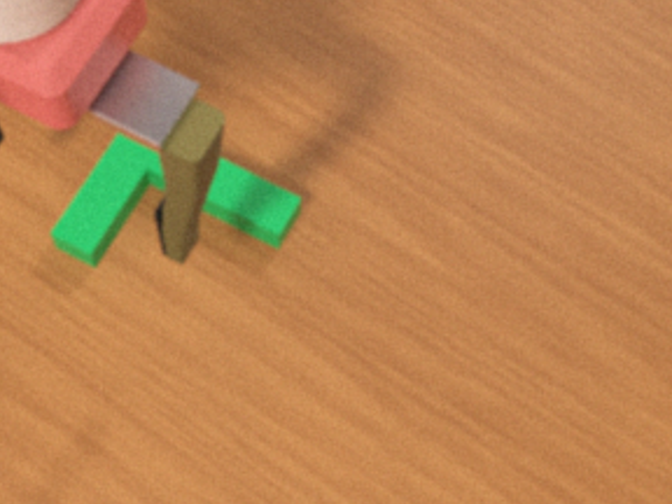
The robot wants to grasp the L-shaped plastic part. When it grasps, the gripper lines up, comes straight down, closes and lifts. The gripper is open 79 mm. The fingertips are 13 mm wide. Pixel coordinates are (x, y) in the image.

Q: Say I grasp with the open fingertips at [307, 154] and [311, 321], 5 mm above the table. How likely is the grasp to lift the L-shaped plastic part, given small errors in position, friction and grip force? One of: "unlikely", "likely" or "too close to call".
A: unlikely
